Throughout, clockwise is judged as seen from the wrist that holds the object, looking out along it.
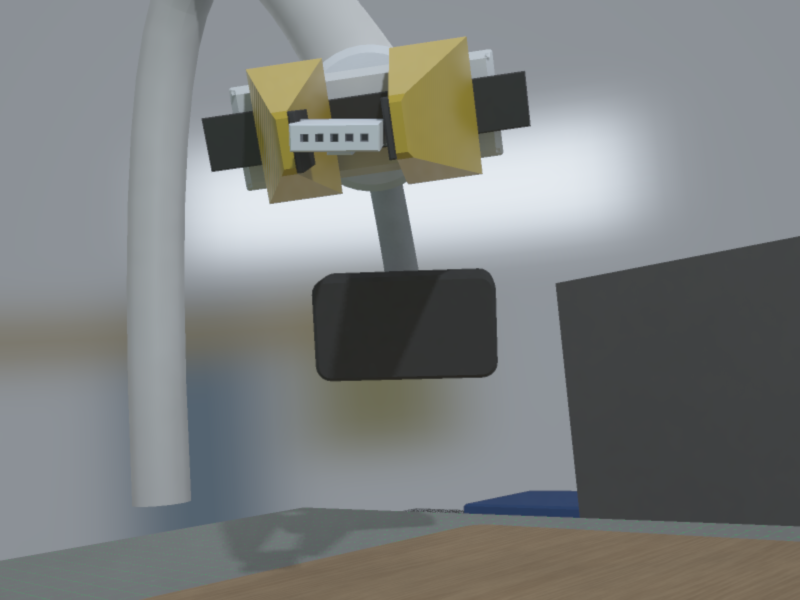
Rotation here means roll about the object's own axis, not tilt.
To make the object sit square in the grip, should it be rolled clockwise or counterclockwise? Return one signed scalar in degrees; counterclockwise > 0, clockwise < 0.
-8
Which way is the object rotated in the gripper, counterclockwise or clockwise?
Counterclockwise
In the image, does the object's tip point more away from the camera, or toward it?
Toward
